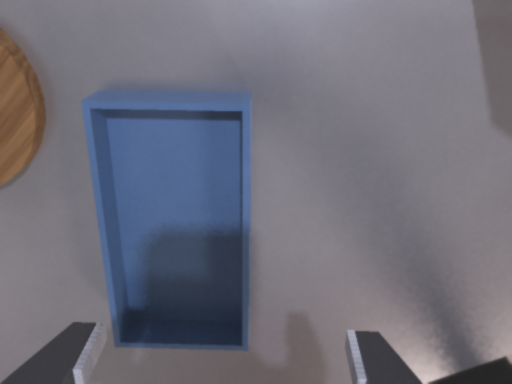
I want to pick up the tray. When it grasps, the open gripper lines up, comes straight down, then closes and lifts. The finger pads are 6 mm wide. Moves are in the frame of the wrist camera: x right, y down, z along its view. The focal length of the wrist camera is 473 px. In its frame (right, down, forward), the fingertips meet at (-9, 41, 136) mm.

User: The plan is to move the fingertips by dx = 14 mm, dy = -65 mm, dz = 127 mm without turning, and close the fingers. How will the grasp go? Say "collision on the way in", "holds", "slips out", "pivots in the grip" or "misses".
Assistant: holds

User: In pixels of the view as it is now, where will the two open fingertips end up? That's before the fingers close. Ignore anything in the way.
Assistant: (202, 146) and (326, 149)

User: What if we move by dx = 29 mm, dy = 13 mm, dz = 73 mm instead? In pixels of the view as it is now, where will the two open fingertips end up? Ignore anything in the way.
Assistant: (224, 310) and (380, 315)

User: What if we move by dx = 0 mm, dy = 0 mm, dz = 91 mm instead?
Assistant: (166, 274) and (309, 279)

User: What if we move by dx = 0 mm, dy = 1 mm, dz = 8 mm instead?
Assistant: (114, 325) and (340, 332)
